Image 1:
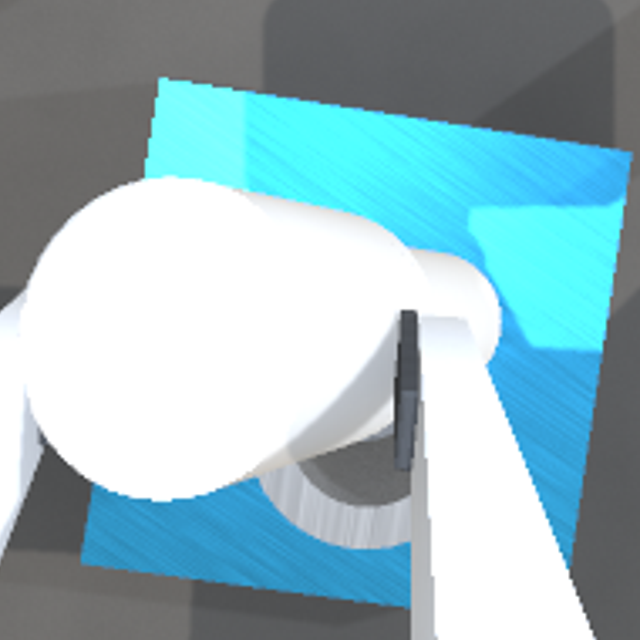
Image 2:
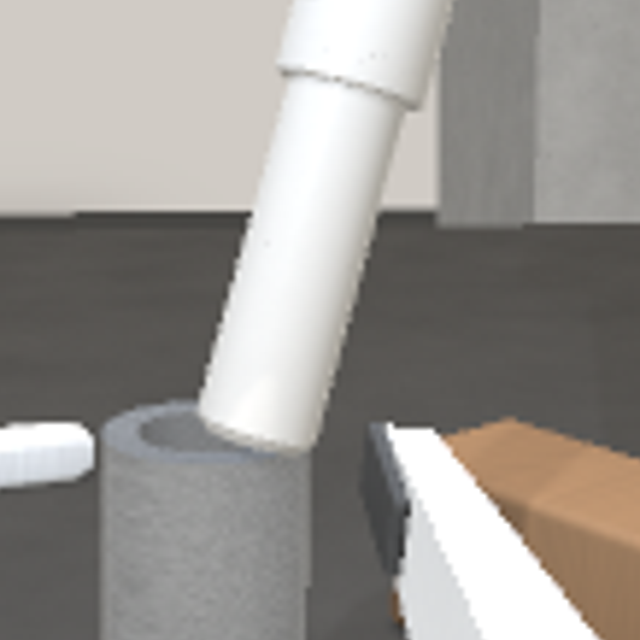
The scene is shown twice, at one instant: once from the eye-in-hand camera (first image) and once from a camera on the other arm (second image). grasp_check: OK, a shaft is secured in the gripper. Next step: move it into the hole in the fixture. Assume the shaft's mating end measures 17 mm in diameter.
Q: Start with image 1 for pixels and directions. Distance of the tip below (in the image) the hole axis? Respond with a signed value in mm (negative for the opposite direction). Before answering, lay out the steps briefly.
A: Tip at [436, 320], hole at [369, 426]
Gap along the axis ≈ 3.5 mm
Pushed straight in, it lands at [435, 316]
Its miss has a component of 109.2 px up in the image
Scale that way ≈ 7.86 px/mm
Offset = 109.2 / 7.86 = 13.9 mm
So: -13.9

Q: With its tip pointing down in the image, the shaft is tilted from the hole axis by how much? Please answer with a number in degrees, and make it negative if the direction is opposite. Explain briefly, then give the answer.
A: Tip at [436, 320]
50 mm back along its center line: [326, 326]
If it were straight, that would be at [474, 403]
The difference has a component of 73.8 px up in the image
At about 10.73 px/mm, that's 73.8 / 10.73 = 6.9 mm
Its rear end leans asin(6.9 / 50) = 8° that way, so its tip points down in the image
So: +8

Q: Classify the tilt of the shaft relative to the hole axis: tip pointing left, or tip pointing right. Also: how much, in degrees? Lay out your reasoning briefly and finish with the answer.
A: Tip at [436, 320]
50 mm back along its center line: [326, 326]
If it were straight, that would be at [474, 403]
The difference has a component of 146.9 px left
At about 10.64 px/mm, that's 146.9 / 10.64 = 13.8 mm
Its rear end leans asin(13.8 / 50) = 16° that way, so its tip points right
So: Right, 16°
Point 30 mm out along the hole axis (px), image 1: [376, 488]
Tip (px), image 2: [252, 439]
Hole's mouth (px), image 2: [204, 431]
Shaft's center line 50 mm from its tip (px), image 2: [347, 96]
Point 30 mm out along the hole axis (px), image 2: [204, 234]
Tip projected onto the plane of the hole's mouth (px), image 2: [252, 463]
